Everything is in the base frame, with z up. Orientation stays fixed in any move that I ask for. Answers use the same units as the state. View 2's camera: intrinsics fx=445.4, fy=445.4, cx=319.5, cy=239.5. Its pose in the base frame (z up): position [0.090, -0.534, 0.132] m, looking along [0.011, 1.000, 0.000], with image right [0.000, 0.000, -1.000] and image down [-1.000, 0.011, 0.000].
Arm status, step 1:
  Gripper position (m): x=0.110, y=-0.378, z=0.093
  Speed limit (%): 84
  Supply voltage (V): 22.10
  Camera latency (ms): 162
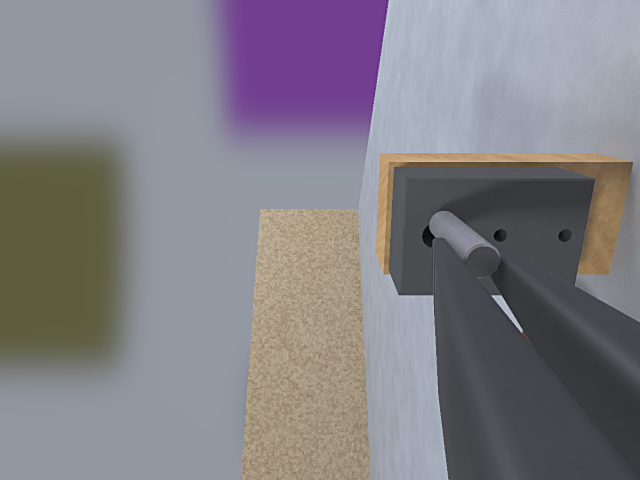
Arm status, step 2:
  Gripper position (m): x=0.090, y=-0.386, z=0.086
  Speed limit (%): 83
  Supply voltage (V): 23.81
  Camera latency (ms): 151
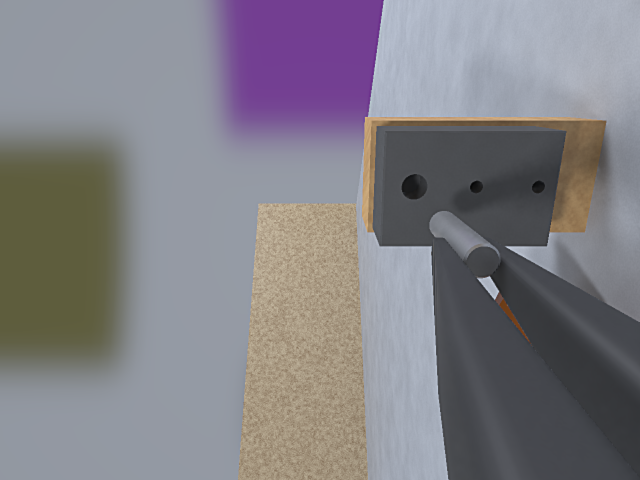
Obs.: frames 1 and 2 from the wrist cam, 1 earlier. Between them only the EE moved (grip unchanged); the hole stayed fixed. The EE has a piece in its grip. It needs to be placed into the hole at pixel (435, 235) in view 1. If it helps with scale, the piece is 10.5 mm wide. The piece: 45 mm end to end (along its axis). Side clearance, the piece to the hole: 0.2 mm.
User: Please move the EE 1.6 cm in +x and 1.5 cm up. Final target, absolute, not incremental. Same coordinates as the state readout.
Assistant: x=0.106, y=-0.386, z=0.101
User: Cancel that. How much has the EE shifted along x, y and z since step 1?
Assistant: x=-0.020, y=-0.008, z=-0.007
